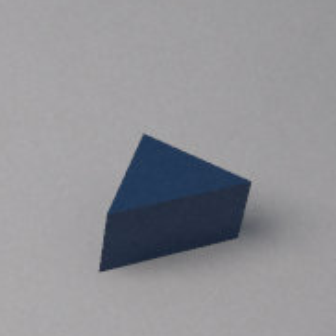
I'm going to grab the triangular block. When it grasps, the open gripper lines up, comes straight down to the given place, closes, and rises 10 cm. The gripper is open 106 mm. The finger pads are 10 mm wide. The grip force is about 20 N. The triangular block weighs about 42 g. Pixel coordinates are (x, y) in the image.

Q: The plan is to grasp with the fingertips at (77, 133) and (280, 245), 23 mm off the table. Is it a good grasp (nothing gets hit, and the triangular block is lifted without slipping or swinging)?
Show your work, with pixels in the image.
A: Way in: clear.
The fingers overlap it by 6 mm from their tips.
Width at the pads: 42 mm
Once gripped, the pads press on it about 25° from head-on.
Weight: about 42 g
Center of mass: (162, 203), 3 mm horizontally from the middle of where it's gripped
The pads can hold that.
Answer: Yes
